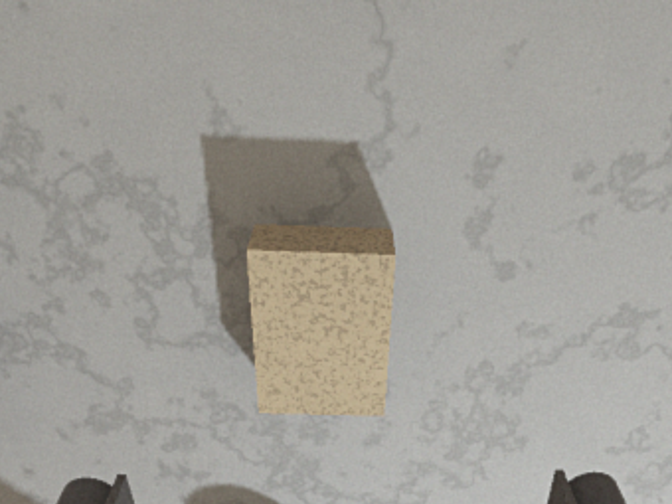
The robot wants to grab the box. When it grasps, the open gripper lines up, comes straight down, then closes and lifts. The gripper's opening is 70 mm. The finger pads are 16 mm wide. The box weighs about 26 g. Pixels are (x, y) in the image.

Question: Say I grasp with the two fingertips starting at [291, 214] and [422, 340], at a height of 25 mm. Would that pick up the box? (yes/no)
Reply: no
